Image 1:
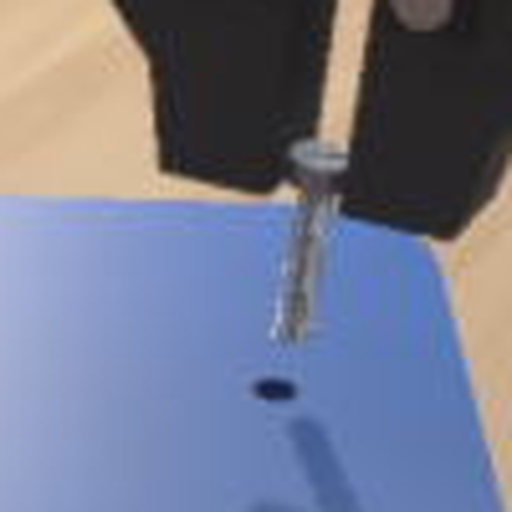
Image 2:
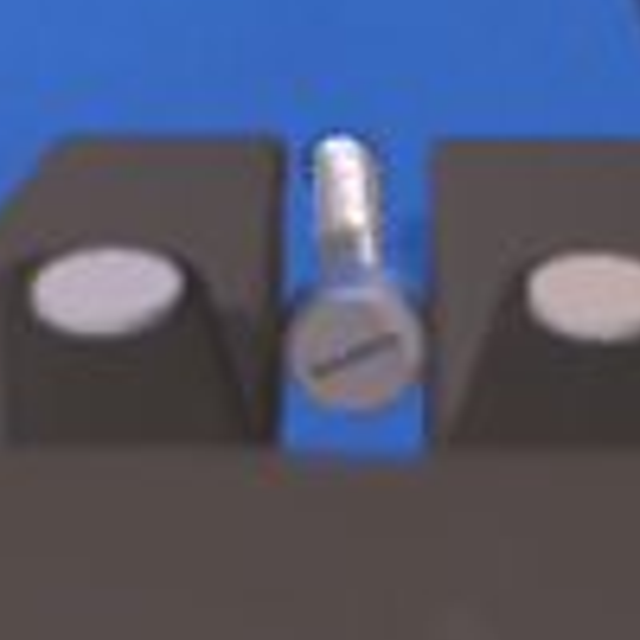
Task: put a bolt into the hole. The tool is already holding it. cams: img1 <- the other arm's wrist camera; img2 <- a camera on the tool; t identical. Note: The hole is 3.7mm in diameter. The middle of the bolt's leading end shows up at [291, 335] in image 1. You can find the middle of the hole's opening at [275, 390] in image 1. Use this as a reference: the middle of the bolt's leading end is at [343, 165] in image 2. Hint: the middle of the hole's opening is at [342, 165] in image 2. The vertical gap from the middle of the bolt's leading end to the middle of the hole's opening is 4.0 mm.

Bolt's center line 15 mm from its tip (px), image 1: [321, 168]
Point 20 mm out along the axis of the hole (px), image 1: [300, 171]
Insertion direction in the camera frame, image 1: [0.00, 0.84, 0.55]
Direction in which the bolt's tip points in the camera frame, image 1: [-0.06, 0.85, 0.52]
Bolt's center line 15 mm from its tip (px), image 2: [354, 338]
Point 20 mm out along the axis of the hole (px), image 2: [336, 424]
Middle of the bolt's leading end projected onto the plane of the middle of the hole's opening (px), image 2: [344, 122]
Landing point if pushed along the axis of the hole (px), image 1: [286, 377]

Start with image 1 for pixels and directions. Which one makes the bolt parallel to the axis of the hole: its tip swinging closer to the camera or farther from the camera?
Farther

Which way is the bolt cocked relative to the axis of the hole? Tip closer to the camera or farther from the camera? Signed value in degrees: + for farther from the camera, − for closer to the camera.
-3

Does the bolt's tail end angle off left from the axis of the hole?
No

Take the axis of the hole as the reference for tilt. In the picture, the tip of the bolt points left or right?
left

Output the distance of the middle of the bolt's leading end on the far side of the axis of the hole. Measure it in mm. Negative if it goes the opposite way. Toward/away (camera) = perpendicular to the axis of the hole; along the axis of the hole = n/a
2

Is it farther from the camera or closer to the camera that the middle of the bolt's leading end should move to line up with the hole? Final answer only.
Closer

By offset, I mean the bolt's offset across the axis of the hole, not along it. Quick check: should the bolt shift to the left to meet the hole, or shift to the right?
It should shift to the left.

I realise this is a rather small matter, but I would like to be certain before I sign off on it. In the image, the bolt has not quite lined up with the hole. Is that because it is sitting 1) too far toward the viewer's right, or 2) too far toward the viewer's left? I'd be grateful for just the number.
1
